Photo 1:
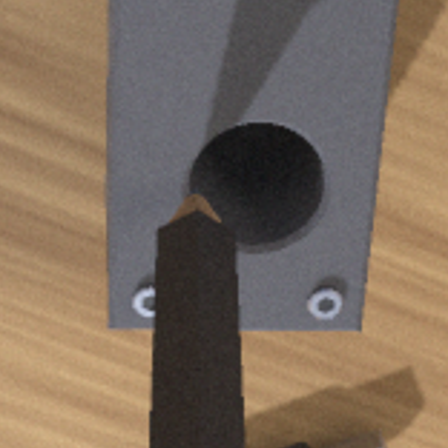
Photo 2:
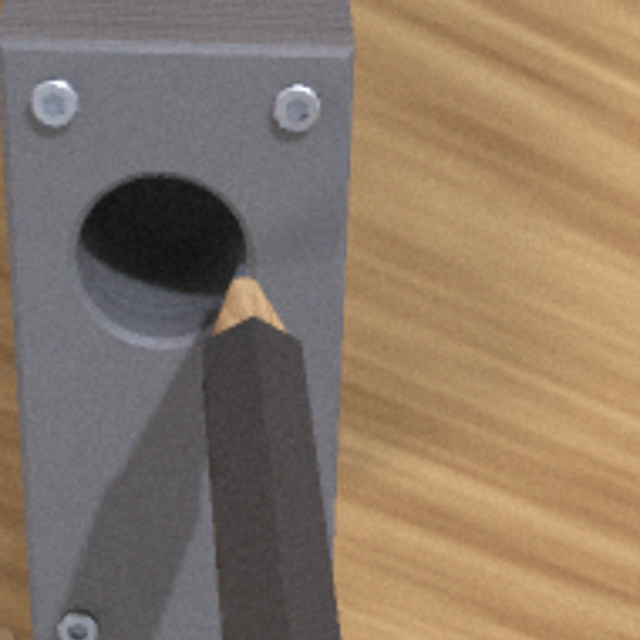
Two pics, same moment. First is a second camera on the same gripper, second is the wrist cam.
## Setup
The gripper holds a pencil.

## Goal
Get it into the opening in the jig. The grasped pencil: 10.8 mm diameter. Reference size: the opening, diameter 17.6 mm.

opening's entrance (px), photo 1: (257, 188)
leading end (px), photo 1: (194, 192)
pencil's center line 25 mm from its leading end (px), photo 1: (195, 276)
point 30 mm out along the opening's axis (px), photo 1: (276, 310)
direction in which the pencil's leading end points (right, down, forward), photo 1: [0.01, -0.56, 0.83]
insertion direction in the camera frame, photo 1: [-0.04, -0.63, 0.78]
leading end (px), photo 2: (241, 269)
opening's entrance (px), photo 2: (162, 262)
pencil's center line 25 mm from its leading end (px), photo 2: (256, 406)
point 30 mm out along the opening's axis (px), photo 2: (155, 405)
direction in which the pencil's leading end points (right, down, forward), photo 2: [-0.08, -0.72, 0.69]
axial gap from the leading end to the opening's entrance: 1.3 mm
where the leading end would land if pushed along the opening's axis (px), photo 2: (241, 263)
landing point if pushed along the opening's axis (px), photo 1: (194, 187)

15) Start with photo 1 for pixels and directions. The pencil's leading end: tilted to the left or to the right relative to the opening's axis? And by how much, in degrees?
right, 1.9 degrees

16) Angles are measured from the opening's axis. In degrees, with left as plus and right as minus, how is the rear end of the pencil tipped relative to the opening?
+1.9°

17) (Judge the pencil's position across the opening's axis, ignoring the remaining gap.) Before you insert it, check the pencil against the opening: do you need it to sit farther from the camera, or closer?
Farther

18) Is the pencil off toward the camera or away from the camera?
toward the camera

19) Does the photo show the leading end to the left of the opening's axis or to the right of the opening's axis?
left

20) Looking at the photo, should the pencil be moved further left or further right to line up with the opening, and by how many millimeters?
Further right, 8.0 mm

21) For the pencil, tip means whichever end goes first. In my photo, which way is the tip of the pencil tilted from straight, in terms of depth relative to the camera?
Away from the camera

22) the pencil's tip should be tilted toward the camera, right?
yes

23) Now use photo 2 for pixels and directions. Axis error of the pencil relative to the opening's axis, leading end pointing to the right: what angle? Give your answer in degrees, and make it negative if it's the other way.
-2.9

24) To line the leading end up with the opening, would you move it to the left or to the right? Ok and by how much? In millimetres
left, 8.1 mm

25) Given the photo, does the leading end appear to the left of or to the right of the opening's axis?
right
